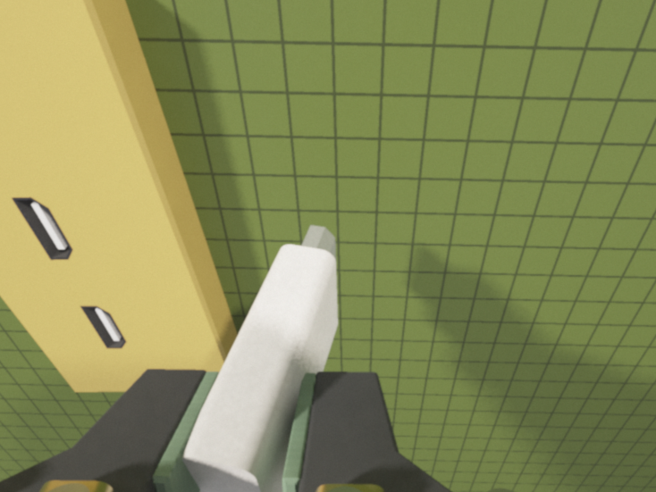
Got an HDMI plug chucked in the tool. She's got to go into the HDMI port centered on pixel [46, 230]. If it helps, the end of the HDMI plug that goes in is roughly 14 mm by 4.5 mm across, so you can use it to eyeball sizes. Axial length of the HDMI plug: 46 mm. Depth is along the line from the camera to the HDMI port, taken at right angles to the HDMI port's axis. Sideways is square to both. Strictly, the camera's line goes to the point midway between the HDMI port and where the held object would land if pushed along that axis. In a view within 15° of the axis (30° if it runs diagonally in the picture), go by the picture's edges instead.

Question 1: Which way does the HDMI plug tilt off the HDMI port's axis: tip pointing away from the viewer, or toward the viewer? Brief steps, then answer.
Tip at [324, 254]
30 mm back along its center line: [271, 389]
If it were straight, that would be at [308, 386]
The difference has a component of 20.5 px away from the viewer
At about 4.5 px/mm, that's 20.5 / 4.5 = 4.6 mm
Its rear end leans asin(4.6 / 30) = 9° that way, so its tip points toward the viewer
Final answer: Toward
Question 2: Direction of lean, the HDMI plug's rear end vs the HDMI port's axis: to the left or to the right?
Left
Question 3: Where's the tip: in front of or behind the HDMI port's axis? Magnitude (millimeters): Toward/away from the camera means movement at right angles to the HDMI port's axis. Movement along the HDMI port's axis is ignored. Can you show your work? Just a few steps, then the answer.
Tip at [324, 254], HDMI port at [46, 230]
Gap along the axis ≈ 6.8 mm
Pushed straight in, it lands at [327, 232]
Its miss has a component of 113.8 px toward the viewer
Scale that way ≈ 3.7 px/mm
Offset = 113.8 / 3.7 = 30.8 mm
Final answer: In front, 30.8 mm
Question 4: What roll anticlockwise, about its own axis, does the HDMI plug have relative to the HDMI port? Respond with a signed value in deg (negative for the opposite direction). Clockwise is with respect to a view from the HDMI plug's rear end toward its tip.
-4
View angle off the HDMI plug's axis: 46 degrees
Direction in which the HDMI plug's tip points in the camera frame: [0.21, -0.71, 0.67]
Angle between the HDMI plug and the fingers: 26 degrees
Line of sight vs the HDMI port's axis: 49 degrees
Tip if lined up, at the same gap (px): [28, 251]
